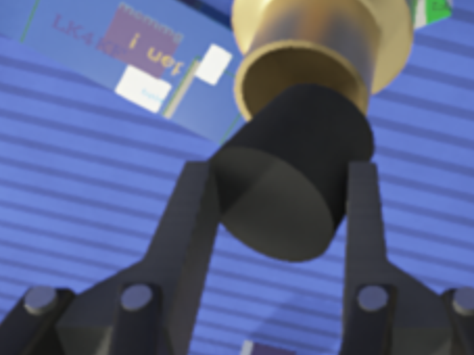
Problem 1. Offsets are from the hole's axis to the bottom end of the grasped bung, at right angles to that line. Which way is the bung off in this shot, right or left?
It's off to the right.
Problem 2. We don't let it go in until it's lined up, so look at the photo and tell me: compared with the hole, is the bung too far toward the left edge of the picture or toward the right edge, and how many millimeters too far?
Toward the right edge, 6.9 mm
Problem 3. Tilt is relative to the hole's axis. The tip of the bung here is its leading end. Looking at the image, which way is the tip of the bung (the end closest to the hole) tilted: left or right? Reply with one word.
right
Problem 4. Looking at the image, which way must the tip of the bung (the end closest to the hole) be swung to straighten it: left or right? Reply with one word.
left
